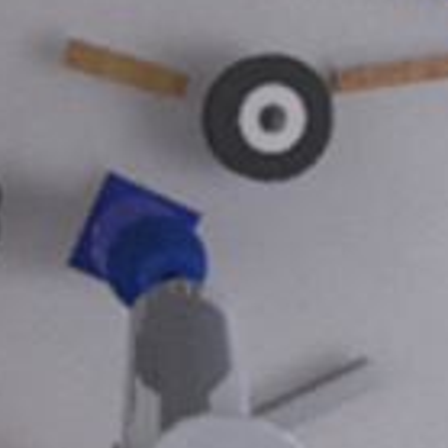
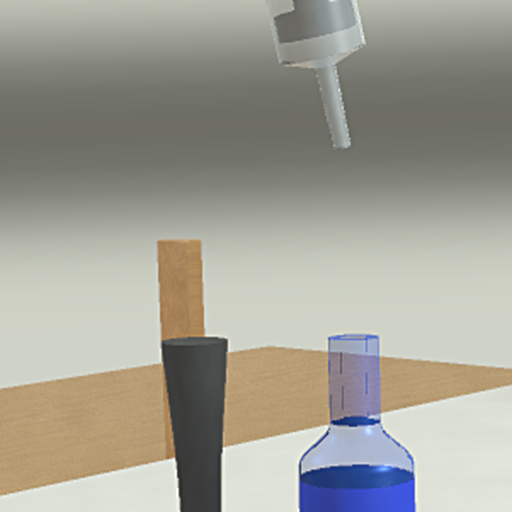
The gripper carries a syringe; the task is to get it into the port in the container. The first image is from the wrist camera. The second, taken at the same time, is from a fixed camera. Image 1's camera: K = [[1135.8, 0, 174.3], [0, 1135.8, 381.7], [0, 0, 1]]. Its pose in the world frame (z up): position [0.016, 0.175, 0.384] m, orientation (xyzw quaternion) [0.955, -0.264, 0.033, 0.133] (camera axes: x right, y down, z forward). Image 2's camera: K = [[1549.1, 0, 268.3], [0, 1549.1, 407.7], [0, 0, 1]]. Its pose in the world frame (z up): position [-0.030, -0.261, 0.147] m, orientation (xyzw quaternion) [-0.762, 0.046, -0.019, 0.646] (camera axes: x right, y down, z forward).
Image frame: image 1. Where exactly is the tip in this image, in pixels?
x=180, y=286
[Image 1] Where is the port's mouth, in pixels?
x=172, y=283
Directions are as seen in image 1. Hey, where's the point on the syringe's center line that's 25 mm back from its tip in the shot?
x=182, y=333
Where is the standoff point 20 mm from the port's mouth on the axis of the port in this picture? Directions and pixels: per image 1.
x=183, y=296
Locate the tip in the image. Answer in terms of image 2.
x=342, y=147
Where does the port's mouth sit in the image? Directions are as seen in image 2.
x=353, y=337
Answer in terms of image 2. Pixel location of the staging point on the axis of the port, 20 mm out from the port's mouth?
x=351, y=256
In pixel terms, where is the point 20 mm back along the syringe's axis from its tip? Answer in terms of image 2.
x=325, y=67
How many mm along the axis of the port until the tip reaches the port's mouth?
46.6 mm
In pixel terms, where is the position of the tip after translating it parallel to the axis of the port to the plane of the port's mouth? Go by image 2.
x=346, y=333
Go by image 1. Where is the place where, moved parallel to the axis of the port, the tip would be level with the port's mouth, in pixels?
x=154, y=257
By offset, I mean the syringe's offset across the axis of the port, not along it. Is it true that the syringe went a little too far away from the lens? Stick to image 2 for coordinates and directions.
Yes
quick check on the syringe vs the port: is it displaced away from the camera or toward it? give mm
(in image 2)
away from the camera, 7.9 mm
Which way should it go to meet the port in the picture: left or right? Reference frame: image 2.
Right
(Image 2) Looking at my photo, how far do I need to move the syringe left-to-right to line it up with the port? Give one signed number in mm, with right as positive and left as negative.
+1.6 mm
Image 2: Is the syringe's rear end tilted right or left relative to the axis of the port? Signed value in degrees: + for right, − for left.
-11
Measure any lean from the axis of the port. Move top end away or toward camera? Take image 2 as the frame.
away
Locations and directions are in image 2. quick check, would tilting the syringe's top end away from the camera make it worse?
no
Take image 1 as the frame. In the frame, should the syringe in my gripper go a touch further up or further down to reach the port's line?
down
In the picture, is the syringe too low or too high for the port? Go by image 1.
It's too high in the picture.
